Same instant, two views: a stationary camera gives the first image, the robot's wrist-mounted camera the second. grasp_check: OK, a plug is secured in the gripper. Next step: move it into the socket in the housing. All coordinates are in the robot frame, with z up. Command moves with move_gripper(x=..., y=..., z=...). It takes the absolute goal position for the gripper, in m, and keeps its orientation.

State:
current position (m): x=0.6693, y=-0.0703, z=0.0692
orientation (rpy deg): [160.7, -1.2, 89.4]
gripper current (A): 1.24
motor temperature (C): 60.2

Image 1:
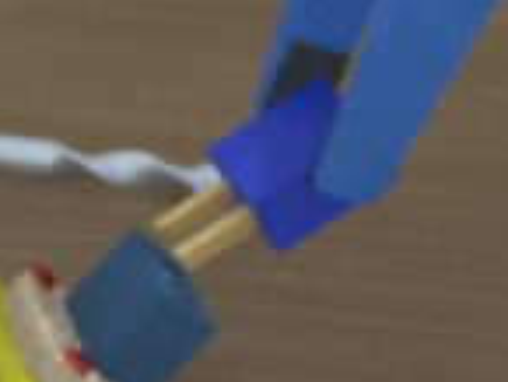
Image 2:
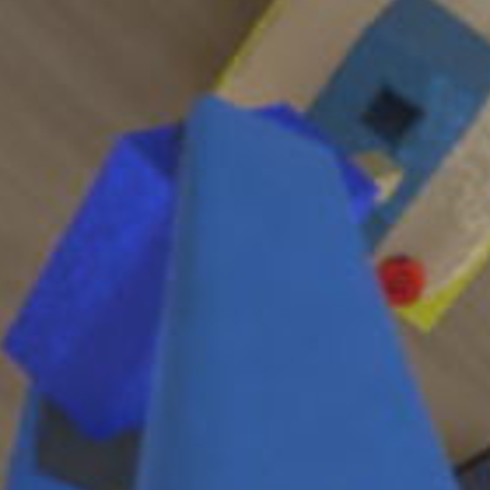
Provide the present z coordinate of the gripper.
0.0692 m
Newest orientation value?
[160.7, -1.2, 89.4]
